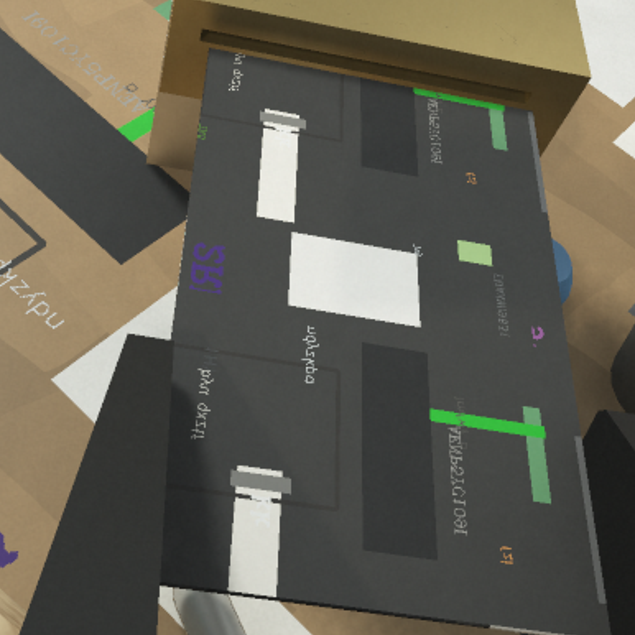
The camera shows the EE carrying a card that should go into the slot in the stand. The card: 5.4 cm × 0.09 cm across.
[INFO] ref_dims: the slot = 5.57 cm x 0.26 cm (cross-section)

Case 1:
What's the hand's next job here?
Move the card 0.7 mm to the left. Then push it straight in.
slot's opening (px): (368, 67)
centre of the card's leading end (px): (373, 81)
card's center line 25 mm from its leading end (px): (375, 197)
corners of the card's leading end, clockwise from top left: (217, 48), (524, 108), (522, 112), (216, 52)
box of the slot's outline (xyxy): [199, 28, 532, 103]
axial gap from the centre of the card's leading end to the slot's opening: 3.1 mm
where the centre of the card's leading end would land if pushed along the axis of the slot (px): (373, 67)
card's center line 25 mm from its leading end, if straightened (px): (376, 198)
